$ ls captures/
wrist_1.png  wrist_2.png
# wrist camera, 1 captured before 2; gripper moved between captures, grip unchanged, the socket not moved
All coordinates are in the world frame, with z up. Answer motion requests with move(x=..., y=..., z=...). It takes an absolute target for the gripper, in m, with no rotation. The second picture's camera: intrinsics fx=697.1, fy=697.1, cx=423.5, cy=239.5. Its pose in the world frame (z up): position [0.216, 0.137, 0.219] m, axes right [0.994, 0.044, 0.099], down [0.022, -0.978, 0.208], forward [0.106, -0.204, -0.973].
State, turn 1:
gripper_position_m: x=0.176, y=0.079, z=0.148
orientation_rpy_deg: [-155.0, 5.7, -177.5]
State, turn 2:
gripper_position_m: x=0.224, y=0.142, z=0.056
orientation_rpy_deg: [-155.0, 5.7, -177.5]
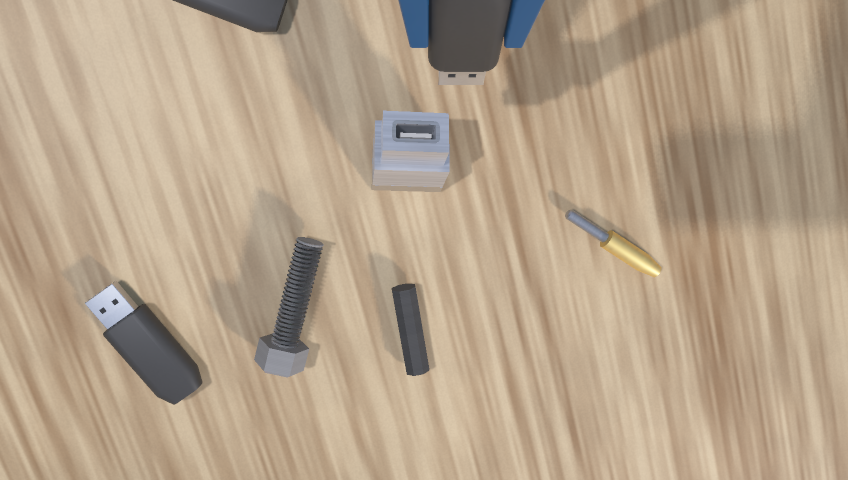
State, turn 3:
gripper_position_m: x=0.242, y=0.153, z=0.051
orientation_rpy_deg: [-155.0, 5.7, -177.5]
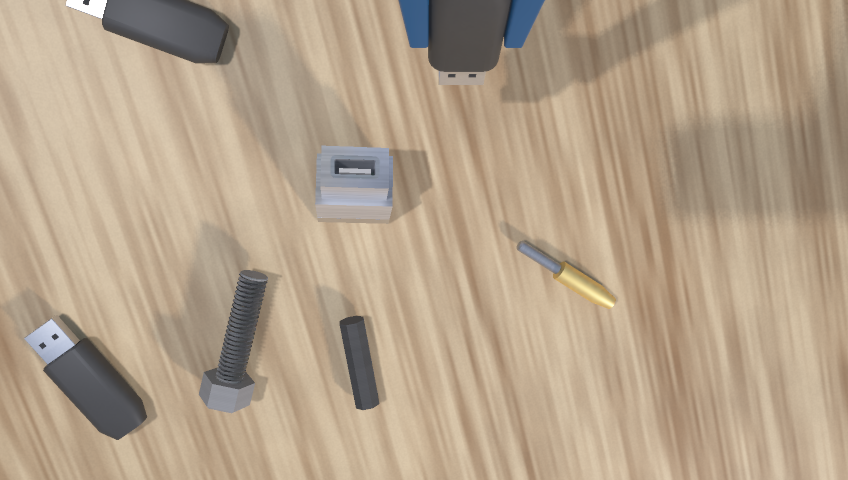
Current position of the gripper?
x=0.242, y=0.153, z=0.051
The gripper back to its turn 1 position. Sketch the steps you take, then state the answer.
Now at x=0.242, y=0.153, z=0.051
Move by x=-0.066, y=-0.074, z=0.097
x: 0.242 - 0.066 = 0.176
y: 0.153 - 0.074 = 0.079
z: 0.051 + 0.097 = 0.148
=> move(x=0.176, y=0.079, z=0.148)
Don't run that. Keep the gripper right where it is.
move(x=0.242, y=0.153, z=0.051)
